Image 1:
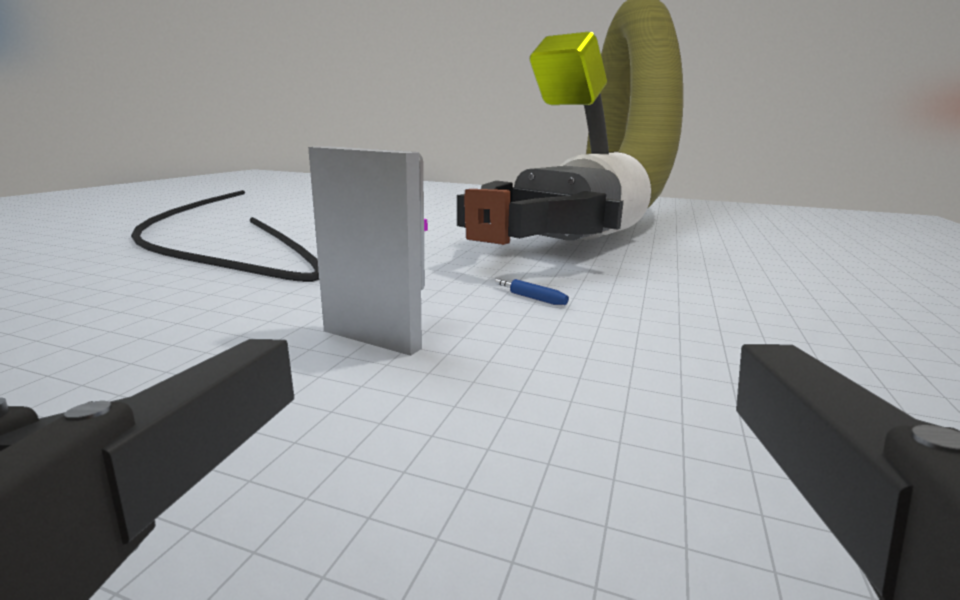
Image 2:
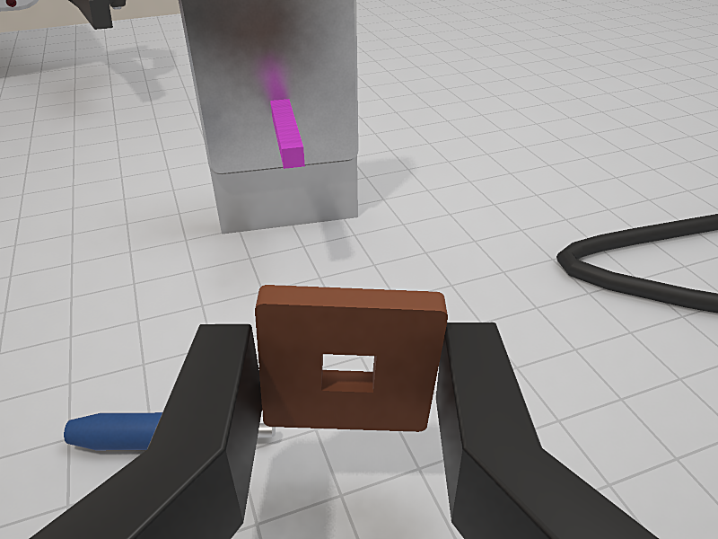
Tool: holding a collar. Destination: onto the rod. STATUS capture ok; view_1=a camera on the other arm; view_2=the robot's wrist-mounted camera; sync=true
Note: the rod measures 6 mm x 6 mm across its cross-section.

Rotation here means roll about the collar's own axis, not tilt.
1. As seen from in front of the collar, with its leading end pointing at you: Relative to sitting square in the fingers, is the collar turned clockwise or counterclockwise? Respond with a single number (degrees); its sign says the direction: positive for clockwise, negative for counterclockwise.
-4
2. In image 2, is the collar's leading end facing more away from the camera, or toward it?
away
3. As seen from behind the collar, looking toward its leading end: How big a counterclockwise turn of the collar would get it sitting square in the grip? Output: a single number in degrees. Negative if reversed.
4
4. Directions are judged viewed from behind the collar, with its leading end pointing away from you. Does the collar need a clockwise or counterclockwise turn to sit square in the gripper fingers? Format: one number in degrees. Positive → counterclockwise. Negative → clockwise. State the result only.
4
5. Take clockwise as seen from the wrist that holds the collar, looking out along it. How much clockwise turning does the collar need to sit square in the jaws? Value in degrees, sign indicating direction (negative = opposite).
-4
